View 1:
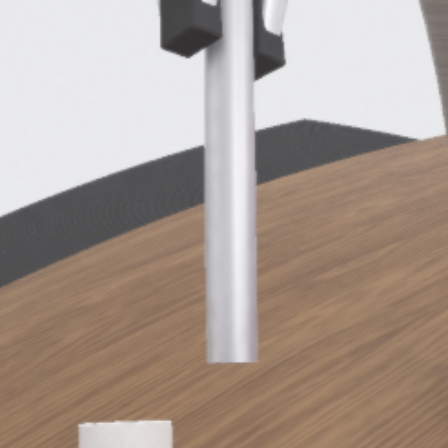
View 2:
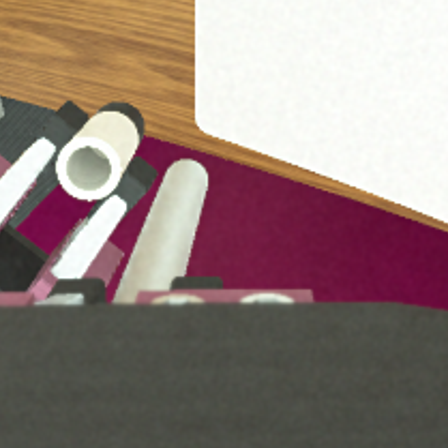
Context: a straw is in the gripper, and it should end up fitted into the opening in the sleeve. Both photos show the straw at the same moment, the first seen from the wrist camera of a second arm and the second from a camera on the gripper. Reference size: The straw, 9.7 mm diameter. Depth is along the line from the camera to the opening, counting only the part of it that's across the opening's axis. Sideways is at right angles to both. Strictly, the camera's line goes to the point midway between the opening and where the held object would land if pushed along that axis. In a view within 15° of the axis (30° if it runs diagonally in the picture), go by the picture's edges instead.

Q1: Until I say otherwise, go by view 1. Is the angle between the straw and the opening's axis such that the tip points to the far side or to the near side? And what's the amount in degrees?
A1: 3° to the far side

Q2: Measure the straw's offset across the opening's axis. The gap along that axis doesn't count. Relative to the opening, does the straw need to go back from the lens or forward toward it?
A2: Forward toward the lens, 14.8 mm.

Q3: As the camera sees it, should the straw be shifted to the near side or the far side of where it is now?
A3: the near side

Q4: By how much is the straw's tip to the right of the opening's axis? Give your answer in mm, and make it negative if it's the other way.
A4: 19.2

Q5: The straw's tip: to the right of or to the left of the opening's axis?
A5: right

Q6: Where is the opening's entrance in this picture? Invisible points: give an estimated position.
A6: [125, 422]

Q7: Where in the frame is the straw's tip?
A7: [232, 362]

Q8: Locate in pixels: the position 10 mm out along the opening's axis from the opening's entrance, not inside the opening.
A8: [123, 362]

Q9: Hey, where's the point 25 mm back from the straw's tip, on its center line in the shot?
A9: [230, 233]

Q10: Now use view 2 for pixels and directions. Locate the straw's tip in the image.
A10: [186, 180]

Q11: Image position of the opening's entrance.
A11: [88, 168]

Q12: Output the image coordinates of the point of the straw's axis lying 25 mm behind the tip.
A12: [172, 220]

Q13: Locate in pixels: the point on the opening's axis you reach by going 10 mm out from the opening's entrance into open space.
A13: [80, 180]

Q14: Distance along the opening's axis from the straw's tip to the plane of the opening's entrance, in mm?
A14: 10.5 mm

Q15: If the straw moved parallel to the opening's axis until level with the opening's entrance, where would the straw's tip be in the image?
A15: [189, 167]

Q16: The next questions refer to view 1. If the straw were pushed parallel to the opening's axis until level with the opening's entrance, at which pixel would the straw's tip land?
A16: [232, 417]
